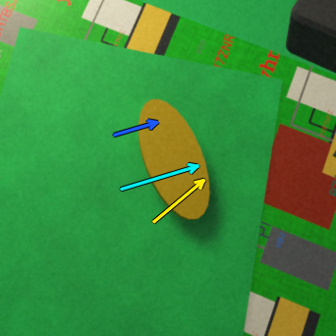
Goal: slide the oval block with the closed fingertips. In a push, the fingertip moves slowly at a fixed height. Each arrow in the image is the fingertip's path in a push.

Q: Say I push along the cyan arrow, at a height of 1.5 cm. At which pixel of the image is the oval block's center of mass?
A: [172, 159]

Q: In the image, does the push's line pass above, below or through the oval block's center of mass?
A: Below it

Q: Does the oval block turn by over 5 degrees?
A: Yes.
